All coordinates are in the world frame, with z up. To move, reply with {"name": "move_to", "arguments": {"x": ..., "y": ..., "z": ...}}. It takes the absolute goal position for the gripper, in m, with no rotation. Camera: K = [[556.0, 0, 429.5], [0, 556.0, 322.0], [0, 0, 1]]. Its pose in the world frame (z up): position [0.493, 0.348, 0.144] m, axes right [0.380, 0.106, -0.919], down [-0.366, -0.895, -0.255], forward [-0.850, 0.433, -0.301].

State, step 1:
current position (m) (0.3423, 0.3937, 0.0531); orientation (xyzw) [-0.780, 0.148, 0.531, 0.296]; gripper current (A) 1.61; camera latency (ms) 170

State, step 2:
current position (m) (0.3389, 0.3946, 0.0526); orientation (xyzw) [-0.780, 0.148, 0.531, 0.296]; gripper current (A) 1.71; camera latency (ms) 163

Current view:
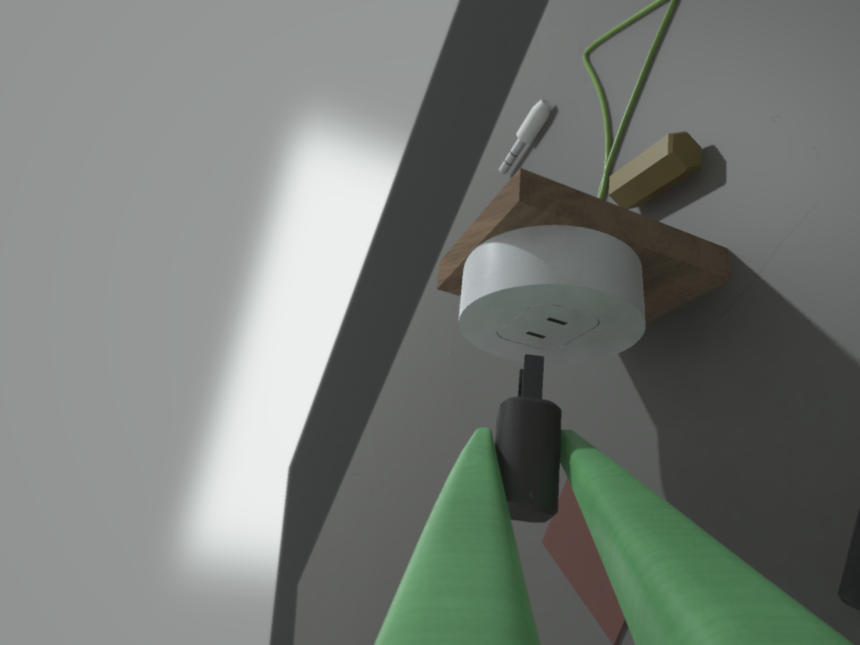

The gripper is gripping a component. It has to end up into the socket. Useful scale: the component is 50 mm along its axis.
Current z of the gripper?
0.0526 m

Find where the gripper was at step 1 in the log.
(0.3423, 0.3937, 0.0531)
